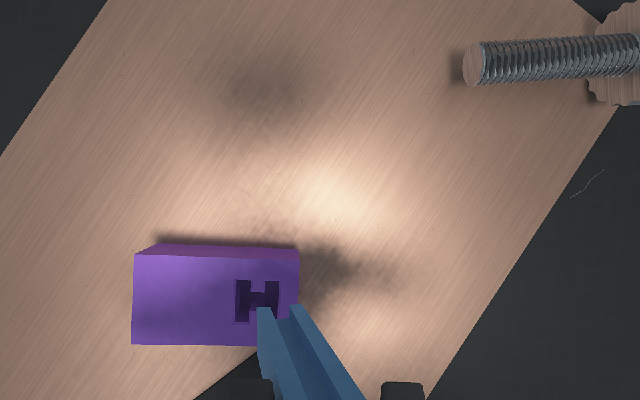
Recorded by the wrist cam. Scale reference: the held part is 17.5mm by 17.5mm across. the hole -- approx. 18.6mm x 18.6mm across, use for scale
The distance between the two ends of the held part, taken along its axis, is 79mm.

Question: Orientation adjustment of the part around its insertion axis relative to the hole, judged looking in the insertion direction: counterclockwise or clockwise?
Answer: clockwise
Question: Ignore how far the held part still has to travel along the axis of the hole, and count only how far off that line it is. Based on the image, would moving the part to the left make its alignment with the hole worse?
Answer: No
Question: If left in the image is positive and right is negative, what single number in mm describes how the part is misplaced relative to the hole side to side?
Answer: -10.5 mm
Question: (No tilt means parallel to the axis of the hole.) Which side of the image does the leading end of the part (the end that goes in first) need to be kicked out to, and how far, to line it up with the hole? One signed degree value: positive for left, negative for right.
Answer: -10°
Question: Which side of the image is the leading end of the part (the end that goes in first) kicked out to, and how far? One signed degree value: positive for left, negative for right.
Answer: 10°
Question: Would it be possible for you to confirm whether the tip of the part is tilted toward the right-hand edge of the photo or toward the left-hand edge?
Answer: It is tilted toward the left-hand edge.
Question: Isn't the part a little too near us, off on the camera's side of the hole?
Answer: No
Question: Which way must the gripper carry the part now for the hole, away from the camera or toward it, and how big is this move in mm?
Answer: Toward the camera, 2.6 mm.
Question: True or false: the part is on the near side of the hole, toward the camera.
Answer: False
